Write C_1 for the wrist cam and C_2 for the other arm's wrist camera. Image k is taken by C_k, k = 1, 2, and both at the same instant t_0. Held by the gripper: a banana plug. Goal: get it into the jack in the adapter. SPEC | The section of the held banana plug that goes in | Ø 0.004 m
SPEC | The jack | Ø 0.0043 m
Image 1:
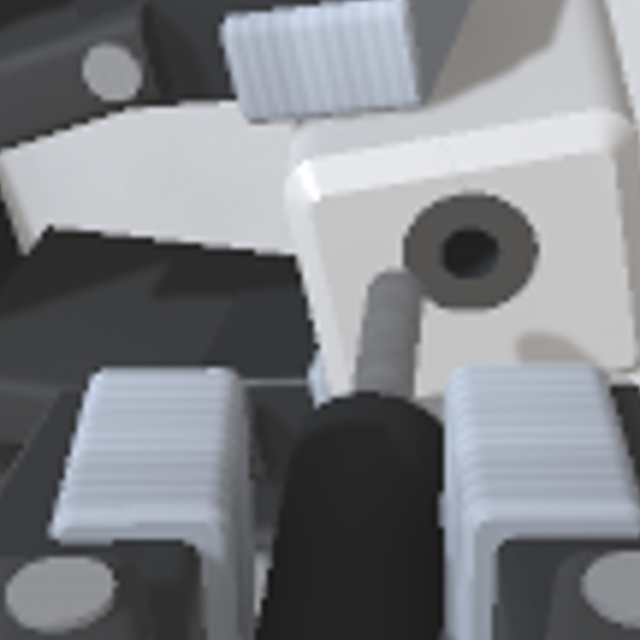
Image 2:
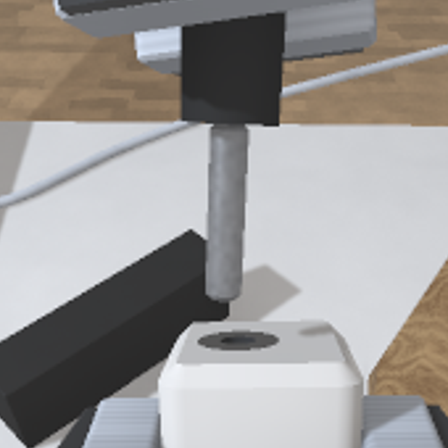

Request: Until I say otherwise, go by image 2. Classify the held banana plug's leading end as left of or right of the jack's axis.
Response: Left
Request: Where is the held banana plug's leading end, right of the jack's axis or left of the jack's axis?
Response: Left
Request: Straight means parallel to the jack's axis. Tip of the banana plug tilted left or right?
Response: Left
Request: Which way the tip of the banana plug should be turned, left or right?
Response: It should be turned to the right.
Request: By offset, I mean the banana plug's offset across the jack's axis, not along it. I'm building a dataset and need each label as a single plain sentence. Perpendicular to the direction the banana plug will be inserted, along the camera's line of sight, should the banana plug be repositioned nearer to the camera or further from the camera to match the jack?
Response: It should be repositioned further from the camera.
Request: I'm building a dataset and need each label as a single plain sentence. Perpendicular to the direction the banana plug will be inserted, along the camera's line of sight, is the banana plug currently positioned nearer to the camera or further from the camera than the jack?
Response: It is positioned nearer to the camera.
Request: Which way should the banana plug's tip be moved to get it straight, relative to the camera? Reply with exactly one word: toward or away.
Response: toward
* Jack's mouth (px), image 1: [469, 253]
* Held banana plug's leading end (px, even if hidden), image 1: [396, 289]
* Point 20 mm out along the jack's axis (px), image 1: [475, 409]
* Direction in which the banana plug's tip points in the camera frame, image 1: [0.14, -0.64, 0.76]
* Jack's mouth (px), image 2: [238, 340]
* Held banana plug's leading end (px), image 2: [223, 298]
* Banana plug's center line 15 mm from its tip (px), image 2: [228, 154]
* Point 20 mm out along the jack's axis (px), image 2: [234, 164]
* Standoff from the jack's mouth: 6.0 mm
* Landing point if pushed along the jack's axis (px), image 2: [224, 350]
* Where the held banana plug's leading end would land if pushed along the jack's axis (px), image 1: [398, 247]
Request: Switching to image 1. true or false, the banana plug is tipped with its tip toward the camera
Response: true
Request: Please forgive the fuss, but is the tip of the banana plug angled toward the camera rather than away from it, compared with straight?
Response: Yes
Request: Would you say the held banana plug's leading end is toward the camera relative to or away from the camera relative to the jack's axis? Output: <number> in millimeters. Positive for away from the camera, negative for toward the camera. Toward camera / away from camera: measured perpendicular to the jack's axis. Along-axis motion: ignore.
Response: -0.6
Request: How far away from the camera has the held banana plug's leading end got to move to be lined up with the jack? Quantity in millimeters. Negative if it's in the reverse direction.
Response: 0.6
